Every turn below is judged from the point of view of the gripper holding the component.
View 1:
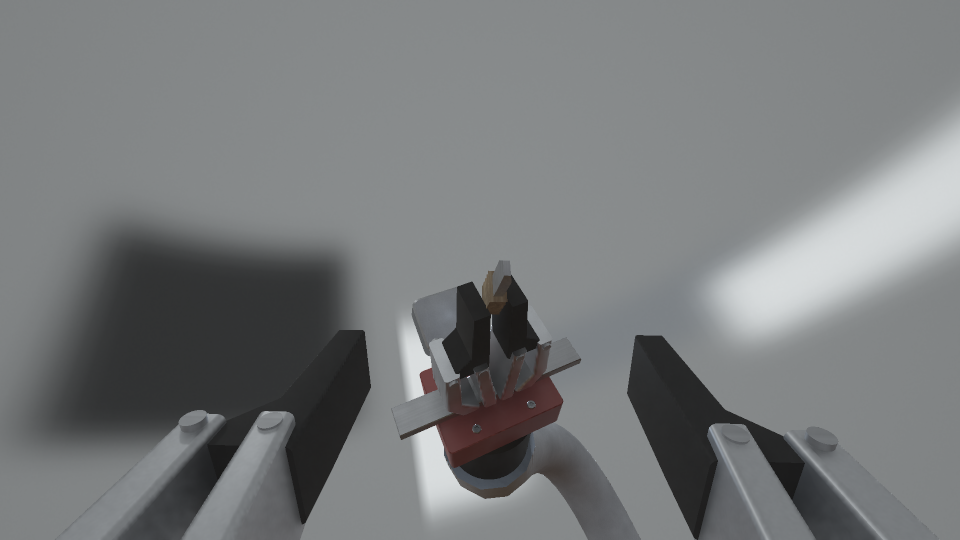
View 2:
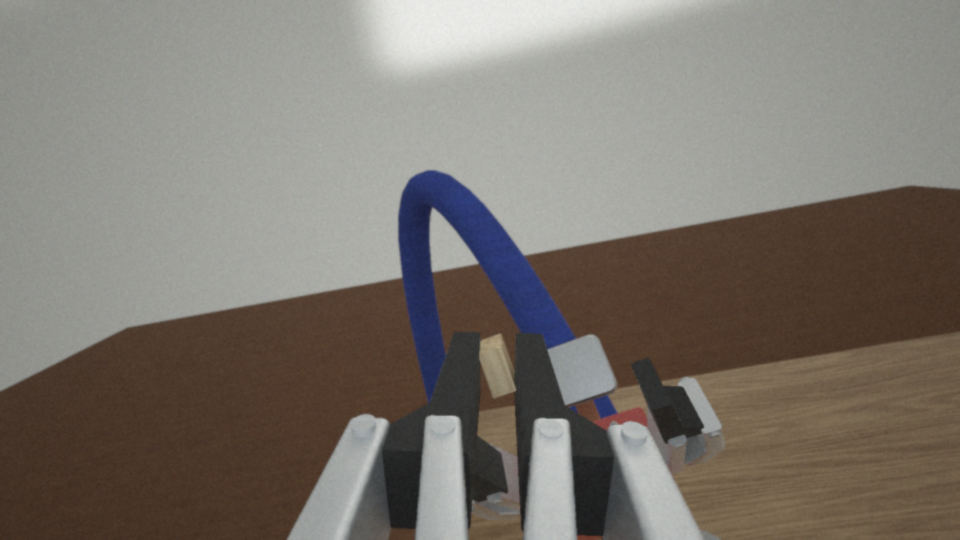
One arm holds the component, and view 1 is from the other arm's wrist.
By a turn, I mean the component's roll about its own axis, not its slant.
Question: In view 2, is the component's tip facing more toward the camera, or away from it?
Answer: Away
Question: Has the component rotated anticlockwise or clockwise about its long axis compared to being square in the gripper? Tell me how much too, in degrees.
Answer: 20.1° anticlockwise
